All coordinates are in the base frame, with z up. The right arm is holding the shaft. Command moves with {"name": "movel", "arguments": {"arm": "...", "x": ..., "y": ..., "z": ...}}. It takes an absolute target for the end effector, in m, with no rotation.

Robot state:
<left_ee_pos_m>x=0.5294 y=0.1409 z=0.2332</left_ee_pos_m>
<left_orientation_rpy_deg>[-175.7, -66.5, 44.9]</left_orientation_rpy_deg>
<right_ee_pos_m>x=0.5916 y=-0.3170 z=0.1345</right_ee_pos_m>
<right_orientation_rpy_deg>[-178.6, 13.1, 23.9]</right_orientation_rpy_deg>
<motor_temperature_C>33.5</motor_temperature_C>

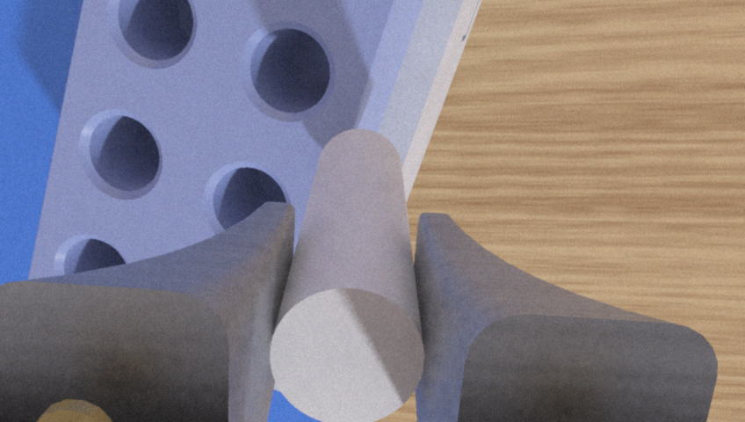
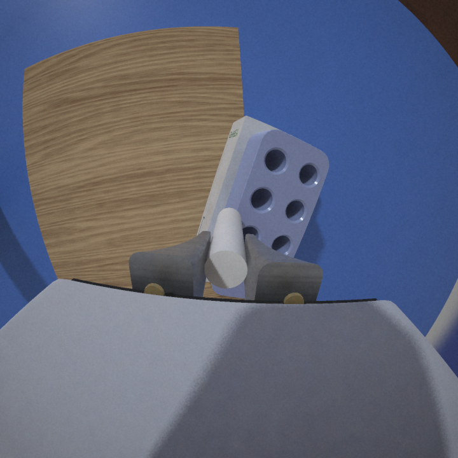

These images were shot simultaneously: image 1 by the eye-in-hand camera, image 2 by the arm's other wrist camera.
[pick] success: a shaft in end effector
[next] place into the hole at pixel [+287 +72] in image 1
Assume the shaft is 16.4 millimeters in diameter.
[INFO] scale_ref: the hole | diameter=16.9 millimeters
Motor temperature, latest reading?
33.5 C
